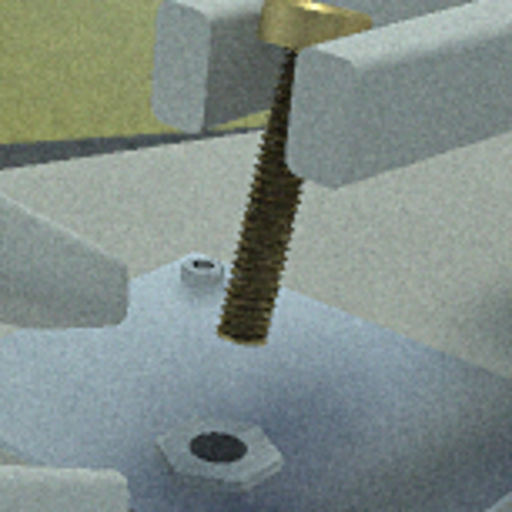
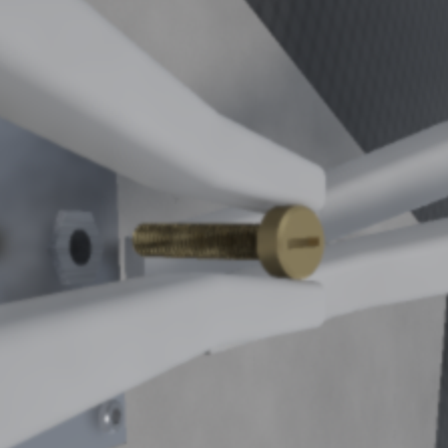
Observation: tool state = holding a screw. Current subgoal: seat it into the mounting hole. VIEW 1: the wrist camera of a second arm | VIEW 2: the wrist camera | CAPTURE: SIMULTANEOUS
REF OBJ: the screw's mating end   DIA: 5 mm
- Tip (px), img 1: (240, 339)
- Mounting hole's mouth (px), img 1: (217, 447)
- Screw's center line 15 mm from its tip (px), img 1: (279, 175)
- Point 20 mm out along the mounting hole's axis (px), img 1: (236, 253)
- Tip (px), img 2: (143, 240)
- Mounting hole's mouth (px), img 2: (80, 247)
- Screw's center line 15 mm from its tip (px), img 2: (219, 241)
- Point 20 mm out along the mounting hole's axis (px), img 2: (198, 244)
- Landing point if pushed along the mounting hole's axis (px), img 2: (76, 242)
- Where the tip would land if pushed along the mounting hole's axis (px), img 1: (229, 447)
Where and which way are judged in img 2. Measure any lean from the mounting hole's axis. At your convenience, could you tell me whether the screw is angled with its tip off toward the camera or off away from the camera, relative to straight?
Away
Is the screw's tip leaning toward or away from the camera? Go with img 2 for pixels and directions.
It's leaning away from the camera.
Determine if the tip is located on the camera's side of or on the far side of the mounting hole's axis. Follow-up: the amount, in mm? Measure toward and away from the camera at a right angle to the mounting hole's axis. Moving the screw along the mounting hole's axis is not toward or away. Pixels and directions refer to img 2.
0.8 mm to the camera's side
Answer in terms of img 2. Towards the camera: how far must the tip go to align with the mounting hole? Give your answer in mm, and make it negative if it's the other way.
-0.8
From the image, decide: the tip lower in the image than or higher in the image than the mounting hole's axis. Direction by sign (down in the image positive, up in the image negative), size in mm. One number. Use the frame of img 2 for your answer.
-0.8
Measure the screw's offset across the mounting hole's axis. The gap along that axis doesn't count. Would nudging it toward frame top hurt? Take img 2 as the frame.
Yes
